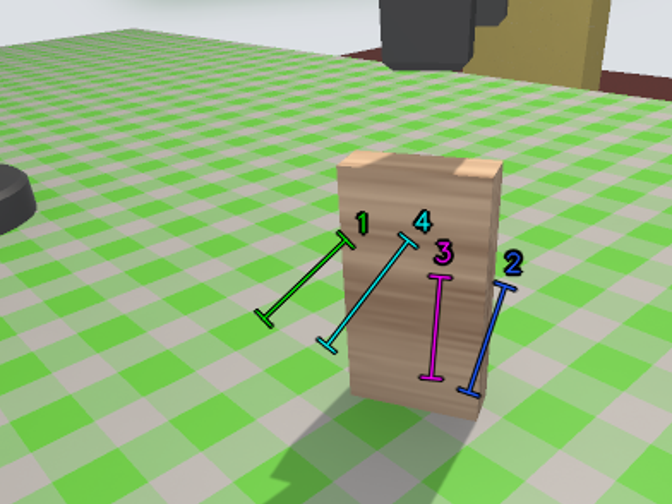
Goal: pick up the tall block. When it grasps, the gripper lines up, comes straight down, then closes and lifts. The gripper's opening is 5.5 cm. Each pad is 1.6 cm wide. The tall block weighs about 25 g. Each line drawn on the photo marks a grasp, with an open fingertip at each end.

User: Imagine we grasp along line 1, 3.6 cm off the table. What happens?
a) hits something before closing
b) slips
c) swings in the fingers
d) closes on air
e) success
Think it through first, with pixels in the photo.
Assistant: Open fingertips: (263, 318) and (345, 240)
Way in: clear.
Between the pads: nothing. They close 0.8 cm to the side of it.
Answer: d
